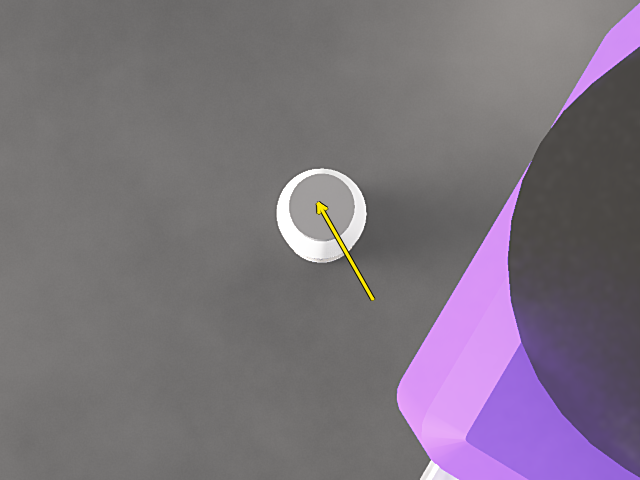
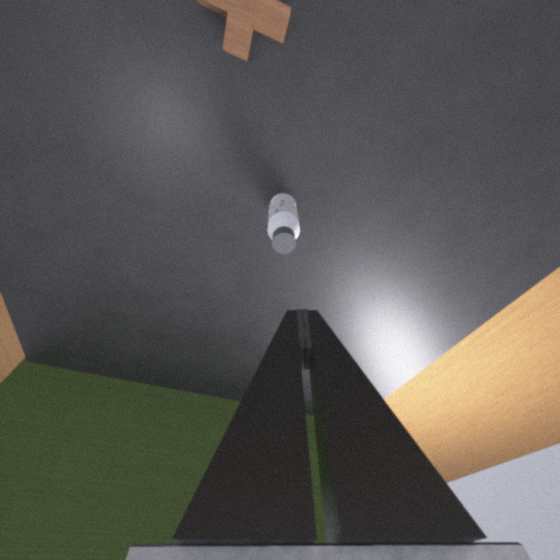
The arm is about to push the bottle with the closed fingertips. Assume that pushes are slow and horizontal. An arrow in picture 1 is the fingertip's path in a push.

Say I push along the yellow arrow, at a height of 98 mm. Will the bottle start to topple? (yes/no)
yes

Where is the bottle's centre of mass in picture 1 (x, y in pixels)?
(321, 217)
